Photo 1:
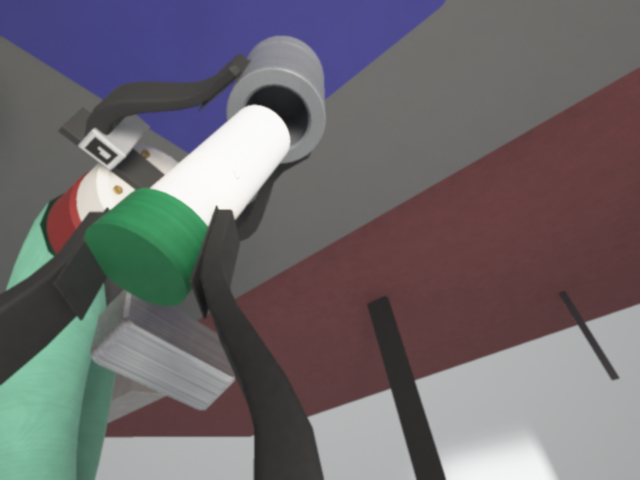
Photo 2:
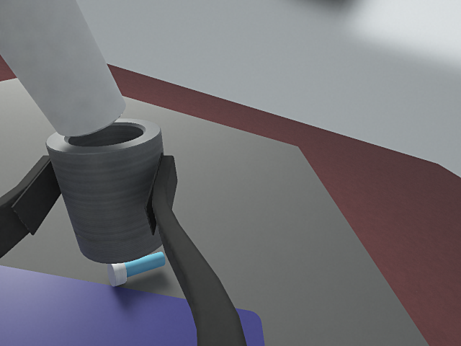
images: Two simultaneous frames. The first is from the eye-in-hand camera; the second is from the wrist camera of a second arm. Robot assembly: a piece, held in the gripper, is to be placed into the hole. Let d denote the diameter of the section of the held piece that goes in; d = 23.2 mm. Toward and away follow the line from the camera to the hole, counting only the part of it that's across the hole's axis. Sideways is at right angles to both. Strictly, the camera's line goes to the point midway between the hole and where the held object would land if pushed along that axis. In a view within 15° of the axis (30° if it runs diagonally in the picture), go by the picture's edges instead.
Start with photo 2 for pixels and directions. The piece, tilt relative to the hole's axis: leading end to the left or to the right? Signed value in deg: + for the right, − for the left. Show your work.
Leading end at (93, 118)
30 mm back along its center line: (33, 18)
If it were straight, that would be at (69, 13)
The difference has a component of 35.9 px to the left
At about 4.27 px/mm, that's 35.9 / 4.27 = 8.4 mm
Its rear end leans asin(8.4 / 30) = 16° that way, so its leading end points to the right
Final answer: +16
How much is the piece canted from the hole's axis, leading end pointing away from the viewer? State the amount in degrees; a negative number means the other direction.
+9
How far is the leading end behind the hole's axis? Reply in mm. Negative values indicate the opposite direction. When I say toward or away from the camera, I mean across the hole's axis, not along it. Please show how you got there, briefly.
Photo 2: leading end at (93, 118), hole at (106, 132)
Photo 1: leading end at (262, 134), hole at (276, 120)
Let g be the gap along the axis, d the offset away from photo 2's camera, and s the offset to the right in photo 2
s ≈ -3.2 mm
In photo 2 it looks 5.3 mm out along the axis: 0.96 g + 0.29 d = 5.3
In photo 1 it looks 6.3 mm out along the axis: 0.41 g - 0.89 d + 0.19 s = 6.3
Solving: g = 6.9 mm, d = -4.6 mm
Final answer: -4.6
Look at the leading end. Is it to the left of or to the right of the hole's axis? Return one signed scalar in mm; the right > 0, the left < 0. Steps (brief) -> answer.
Leading end at (93, 118), hole at (106, 132)
Gap along the axis ≈ 6.9 mm
Pushed straight in, it lands at (98, 137)
Its miss has a component of 9.7 px to the left
Scale that way ≈ 3.08 px/mm
Offset = 9.7 / 3.08 = 3.1 mm
Final answer: -3.1
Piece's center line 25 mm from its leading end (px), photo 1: (231, 167)
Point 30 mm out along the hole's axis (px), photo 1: (268, 158)
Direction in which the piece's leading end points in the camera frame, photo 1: [0.33, -0.64, 0.69]
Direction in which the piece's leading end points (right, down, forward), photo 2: [0.19, 0.72, 0.67]
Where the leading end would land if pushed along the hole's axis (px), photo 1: (264, 126)
